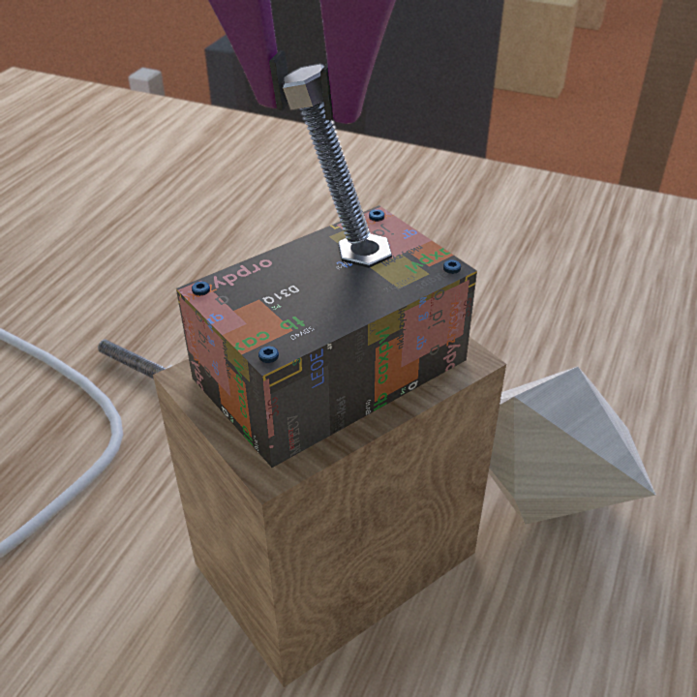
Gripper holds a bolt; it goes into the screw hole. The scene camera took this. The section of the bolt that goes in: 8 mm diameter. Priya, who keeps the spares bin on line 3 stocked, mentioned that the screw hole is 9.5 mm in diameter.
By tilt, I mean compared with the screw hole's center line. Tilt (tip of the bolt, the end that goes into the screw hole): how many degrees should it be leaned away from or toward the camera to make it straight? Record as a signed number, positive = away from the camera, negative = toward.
5°
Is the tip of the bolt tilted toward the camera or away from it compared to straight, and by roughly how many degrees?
Toward the camera, 5°
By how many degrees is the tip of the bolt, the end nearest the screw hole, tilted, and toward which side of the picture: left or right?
17° to the right
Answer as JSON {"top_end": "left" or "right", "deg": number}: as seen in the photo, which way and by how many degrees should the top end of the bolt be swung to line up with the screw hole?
{"top_end": "right", "deg": 17}
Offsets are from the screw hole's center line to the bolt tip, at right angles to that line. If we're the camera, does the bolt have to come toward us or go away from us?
toward us
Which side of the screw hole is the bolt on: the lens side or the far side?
the far side
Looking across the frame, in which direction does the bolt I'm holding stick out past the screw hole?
To the left.
